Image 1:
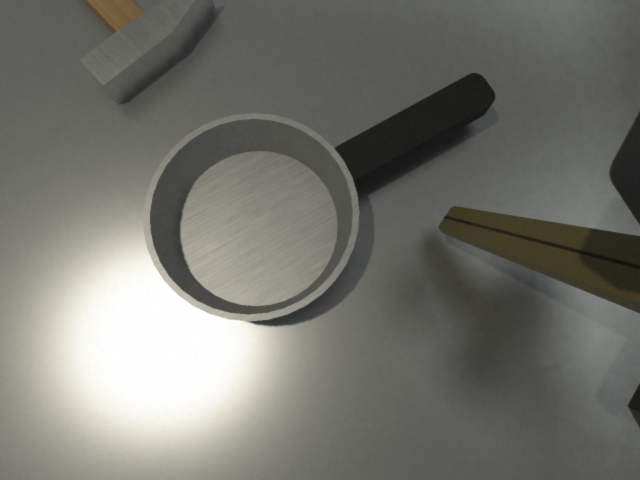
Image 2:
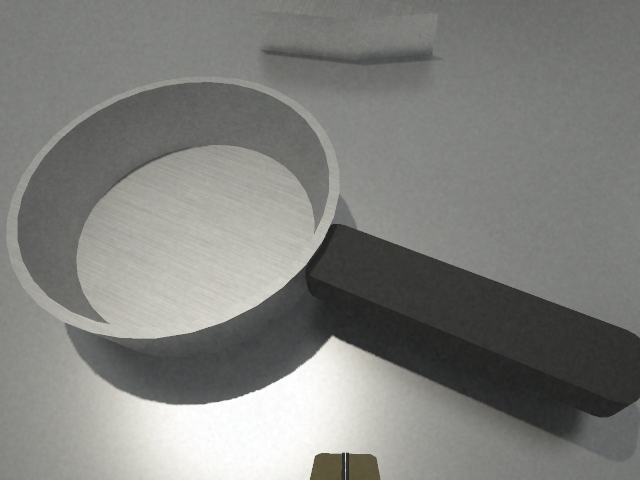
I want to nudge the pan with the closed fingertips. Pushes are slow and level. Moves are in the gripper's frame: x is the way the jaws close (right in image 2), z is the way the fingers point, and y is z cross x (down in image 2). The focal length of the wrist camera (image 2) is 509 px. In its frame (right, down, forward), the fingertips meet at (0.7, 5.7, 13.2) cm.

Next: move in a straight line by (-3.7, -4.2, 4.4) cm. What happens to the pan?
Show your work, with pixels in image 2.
The push goes from (345, 459) to (233, 259).
In image 2, it goes mostly up.
The center of mass is at (212, 228). Projected to the push's height, it's at (203, 207).
The push's line passes through the center of mass.
Pushing up, through the center of mass, slides it with almost no turn.
Answer: It slides along with almost no turn.
